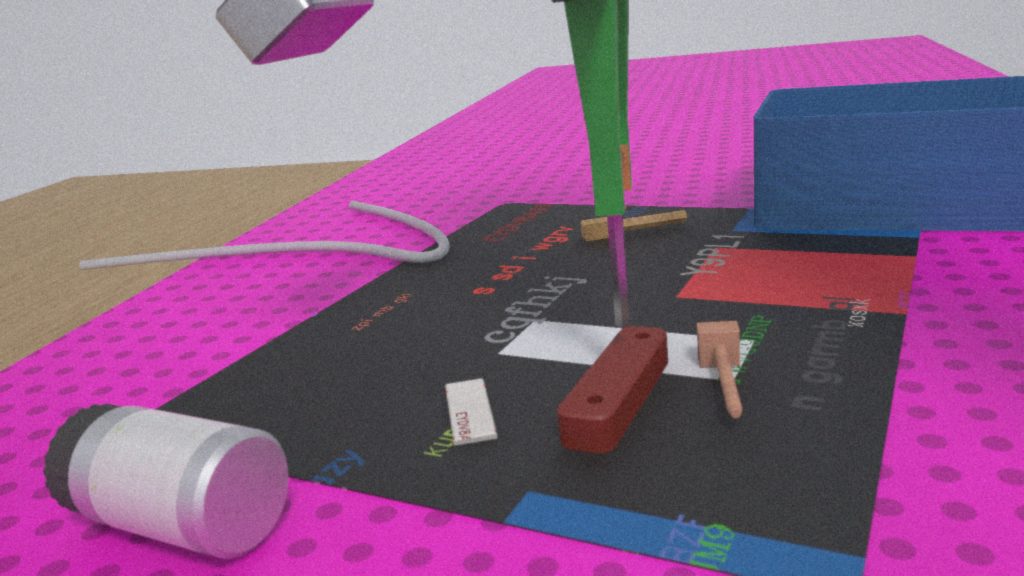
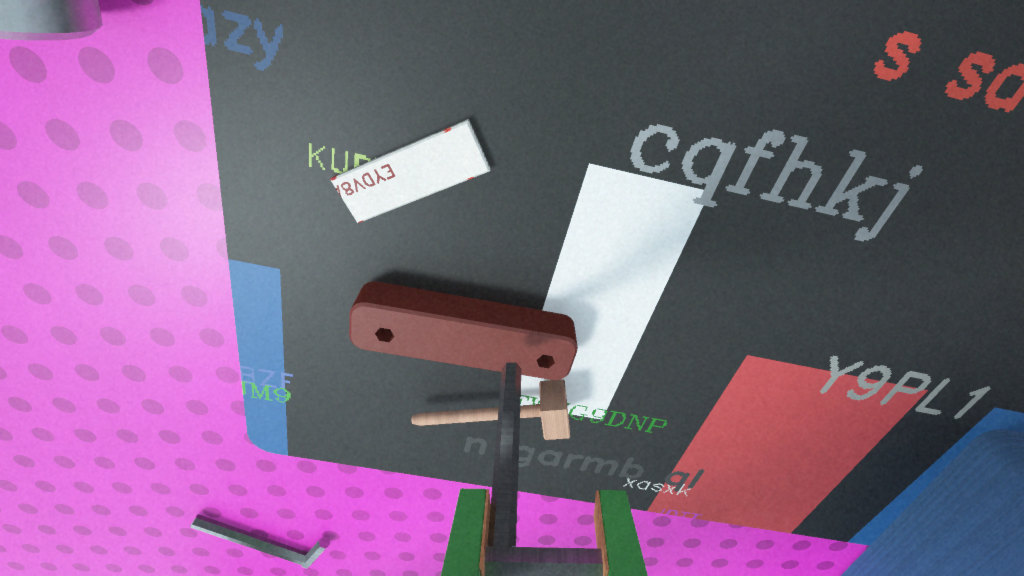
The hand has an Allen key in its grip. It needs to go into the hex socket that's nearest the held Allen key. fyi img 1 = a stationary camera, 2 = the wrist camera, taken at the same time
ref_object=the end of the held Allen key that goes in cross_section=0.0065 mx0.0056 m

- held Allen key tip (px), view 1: (623, 324)
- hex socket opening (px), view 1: (642, 335)
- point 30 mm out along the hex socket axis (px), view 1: (638, 267)
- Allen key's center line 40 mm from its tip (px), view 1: (615, 229)
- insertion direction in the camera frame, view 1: [0.11, 0.93, 0.34]
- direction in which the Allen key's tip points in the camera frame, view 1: [0.12, 0.93, 0.36]
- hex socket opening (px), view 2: (545, 361)
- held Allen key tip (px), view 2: (511, 368)
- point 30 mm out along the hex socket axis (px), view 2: (549, 428)
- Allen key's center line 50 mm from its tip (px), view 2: (503, 508)
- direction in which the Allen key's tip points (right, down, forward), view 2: [0.04, -0.54, 0.84]
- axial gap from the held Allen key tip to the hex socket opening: 10.1 mm
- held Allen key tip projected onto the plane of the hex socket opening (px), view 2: (512, 348)
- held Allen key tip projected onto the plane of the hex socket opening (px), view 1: (624, 347)
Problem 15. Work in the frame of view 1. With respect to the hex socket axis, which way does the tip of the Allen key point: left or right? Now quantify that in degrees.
right, 0.4 deg
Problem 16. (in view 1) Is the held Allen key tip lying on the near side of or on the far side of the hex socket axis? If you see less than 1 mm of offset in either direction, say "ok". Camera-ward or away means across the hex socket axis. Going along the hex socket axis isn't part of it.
near side
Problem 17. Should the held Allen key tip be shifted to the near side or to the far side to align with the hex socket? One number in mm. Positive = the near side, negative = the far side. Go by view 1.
-10.9
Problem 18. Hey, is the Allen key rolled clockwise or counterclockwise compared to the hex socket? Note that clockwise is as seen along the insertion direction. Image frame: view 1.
counterclockwise
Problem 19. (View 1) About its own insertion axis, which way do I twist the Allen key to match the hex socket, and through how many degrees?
Clockwise, through 13.2 degrees.
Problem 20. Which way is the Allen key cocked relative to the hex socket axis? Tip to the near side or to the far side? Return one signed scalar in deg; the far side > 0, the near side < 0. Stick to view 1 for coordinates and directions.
1.1
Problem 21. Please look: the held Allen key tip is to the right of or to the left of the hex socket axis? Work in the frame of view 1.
left
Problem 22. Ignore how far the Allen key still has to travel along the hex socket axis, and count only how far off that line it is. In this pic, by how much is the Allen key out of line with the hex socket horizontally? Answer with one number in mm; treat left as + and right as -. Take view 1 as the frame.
+7.4 mm
